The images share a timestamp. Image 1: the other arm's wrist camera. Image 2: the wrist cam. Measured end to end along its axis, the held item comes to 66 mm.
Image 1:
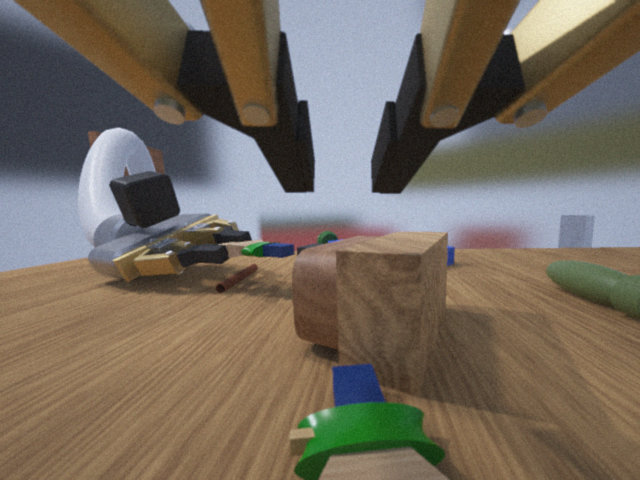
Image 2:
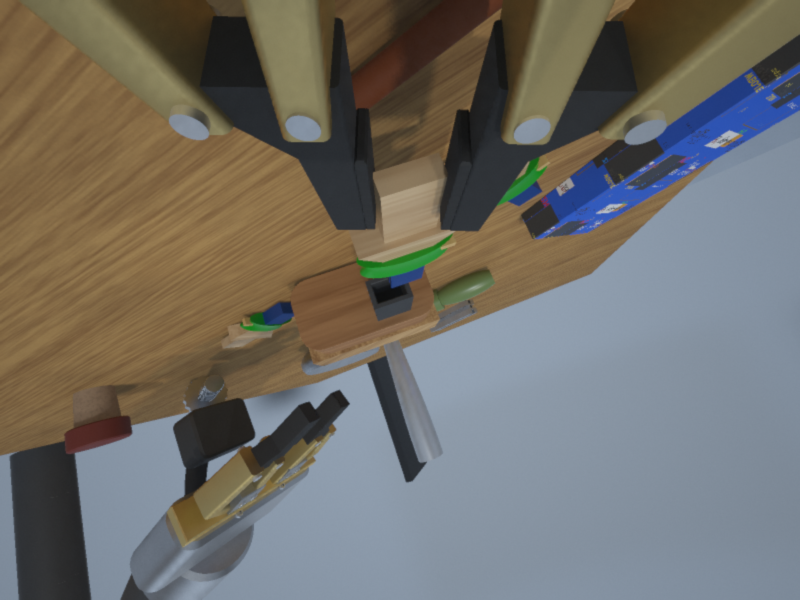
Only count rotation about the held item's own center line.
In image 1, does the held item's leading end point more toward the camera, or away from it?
toward
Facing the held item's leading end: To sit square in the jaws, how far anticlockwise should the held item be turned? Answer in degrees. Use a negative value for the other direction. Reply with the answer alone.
20
